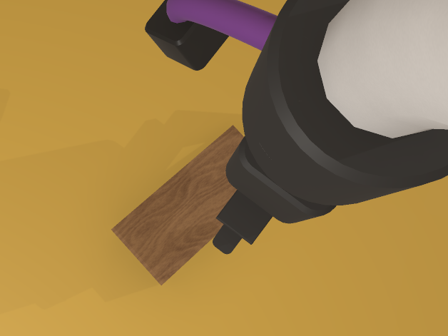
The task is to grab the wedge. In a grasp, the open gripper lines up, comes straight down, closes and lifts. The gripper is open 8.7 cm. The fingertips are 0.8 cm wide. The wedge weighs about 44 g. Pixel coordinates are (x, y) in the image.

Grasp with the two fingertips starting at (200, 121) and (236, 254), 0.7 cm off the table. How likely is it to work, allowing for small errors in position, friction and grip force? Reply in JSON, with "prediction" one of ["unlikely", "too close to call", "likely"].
{"prediction": "too close to call"}
